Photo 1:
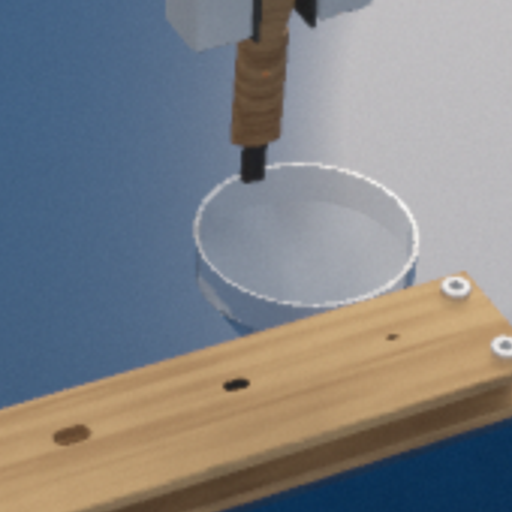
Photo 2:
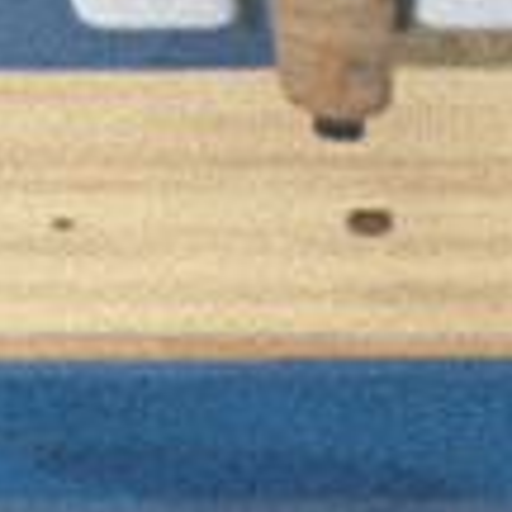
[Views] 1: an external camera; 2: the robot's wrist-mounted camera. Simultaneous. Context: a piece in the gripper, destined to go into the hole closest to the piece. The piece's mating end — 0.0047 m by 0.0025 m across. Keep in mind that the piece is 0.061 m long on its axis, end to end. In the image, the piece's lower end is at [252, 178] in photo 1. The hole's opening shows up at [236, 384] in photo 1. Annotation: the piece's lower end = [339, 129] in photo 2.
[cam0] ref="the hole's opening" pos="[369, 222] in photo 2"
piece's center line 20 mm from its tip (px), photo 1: [259, 89]
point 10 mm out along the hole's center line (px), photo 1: [238, 345]
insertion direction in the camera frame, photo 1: [-0.05, 0.79, 0.61]
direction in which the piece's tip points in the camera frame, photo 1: [-0.06, 0.80, 0.60]
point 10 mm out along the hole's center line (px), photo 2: [371, 194]
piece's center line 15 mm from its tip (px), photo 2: [336, 69]
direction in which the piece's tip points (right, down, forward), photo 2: [0.04, 0.43, 0.90]
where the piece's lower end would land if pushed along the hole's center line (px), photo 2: [338, 267]
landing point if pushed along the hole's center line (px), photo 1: [240, 363]
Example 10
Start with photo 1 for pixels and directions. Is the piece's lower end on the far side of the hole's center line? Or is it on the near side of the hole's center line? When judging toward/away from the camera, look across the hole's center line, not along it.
far side
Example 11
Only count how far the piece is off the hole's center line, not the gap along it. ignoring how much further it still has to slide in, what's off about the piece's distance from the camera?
it's too far
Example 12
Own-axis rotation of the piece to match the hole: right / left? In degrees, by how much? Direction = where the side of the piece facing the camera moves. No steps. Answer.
8° right
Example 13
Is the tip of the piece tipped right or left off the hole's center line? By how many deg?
1° left
